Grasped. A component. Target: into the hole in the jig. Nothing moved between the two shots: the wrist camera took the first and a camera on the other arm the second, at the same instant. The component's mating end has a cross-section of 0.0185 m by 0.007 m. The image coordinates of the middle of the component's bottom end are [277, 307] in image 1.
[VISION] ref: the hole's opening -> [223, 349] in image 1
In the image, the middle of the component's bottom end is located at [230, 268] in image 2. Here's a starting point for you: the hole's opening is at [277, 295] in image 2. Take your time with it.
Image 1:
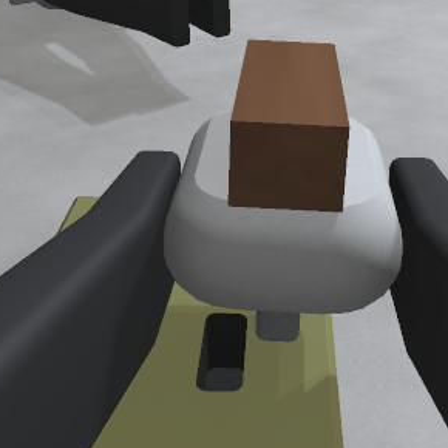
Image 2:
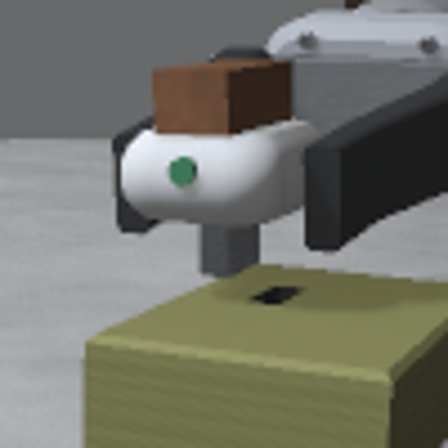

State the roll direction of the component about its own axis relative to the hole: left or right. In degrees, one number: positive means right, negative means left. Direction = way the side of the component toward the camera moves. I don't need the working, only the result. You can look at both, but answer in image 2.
-1
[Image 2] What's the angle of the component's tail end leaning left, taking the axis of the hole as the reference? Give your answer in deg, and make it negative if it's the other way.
+2
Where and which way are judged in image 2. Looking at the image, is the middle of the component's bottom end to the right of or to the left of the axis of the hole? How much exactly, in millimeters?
10.0 mm left
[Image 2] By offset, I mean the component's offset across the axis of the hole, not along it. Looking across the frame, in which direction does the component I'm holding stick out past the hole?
To the left.
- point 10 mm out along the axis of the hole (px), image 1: [222, 299]
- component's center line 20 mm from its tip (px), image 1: [283, 202]
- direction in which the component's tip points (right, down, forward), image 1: [-0.05, 0.95, 0.31]
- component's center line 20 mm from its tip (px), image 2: [229, 171]
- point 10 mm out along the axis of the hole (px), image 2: [278, 247]
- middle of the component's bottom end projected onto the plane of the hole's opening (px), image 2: [229, 294]
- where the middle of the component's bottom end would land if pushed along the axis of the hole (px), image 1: [277, 333]
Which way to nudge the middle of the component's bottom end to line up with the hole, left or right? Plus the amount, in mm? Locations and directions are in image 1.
9.2 mm left
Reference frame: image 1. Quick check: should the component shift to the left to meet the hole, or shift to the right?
It should shift to the left.
